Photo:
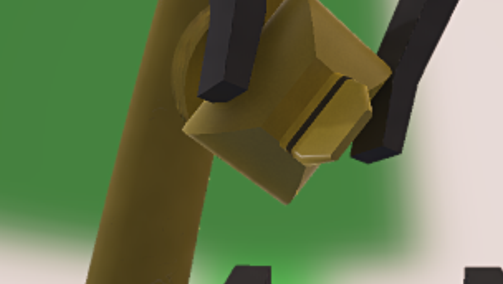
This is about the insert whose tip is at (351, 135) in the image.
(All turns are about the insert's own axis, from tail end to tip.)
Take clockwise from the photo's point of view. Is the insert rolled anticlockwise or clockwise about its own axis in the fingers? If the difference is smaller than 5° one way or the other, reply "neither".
clockwise
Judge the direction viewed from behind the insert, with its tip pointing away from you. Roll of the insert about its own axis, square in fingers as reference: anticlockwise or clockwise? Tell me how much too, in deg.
15° anticlockwise
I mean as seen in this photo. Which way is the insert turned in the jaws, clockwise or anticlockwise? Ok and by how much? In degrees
15° clockwise
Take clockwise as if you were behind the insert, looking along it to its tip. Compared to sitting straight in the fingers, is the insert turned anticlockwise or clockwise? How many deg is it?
15° anticlockwise
